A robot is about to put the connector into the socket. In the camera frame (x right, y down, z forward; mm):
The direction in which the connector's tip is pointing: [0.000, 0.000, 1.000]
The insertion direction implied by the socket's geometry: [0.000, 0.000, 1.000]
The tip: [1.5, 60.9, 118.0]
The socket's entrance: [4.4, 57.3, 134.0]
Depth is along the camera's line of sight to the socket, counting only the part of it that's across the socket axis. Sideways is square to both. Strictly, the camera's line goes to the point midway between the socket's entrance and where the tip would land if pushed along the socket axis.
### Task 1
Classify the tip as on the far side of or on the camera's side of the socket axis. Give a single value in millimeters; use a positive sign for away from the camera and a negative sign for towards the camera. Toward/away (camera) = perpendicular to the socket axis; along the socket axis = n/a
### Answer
3.5
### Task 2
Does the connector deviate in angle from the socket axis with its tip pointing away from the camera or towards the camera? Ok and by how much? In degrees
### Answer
0°
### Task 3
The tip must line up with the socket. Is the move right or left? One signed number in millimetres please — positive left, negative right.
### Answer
-3.1
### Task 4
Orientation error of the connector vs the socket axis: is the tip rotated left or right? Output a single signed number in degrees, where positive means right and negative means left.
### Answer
0
